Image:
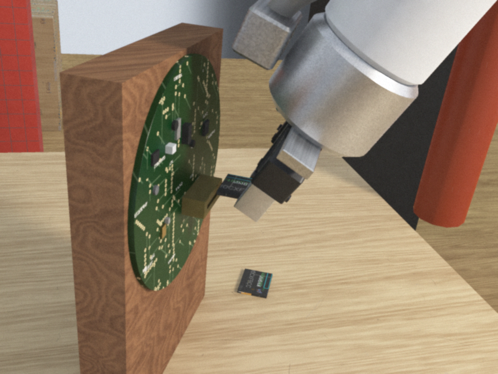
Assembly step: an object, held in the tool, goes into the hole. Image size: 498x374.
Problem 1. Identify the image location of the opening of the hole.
(213, 198)
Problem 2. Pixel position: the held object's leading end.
(222, 183)
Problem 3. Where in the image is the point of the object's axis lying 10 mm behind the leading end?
(238, 186)
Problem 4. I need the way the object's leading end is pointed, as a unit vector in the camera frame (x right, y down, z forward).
[-0.97, -0.19, 0.17]
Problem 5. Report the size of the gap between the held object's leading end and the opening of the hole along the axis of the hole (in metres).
0.0014 m
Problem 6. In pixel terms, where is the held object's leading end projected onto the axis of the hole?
(216, 198)
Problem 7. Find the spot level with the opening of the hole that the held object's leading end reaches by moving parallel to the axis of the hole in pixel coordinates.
(219, 183)
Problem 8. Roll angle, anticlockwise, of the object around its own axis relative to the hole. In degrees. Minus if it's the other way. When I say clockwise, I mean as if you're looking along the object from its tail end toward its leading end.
3
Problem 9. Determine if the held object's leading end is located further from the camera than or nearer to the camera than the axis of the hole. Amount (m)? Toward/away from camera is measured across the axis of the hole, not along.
Can't tell exactly from this view: somewhere between 0.0010 m further and 0.0120 m further. I'd look again from closer, or from another side.
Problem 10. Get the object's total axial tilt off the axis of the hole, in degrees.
0°
